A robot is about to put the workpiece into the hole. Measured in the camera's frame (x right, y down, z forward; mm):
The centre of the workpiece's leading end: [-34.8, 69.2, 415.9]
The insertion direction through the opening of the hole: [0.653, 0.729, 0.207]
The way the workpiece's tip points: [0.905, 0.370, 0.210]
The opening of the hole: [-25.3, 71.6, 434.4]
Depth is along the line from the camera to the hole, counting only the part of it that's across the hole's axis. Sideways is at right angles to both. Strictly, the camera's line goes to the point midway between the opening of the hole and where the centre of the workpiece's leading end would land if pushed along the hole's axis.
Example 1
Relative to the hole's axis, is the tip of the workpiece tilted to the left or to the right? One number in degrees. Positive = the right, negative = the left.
25
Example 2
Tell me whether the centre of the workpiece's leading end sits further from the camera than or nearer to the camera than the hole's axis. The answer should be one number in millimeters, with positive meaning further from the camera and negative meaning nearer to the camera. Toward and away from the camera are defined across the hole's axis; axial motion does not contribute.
-15.2
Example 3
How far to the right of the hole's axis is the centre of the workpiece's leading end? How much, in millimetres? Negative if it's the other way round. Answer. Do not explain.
-8.1
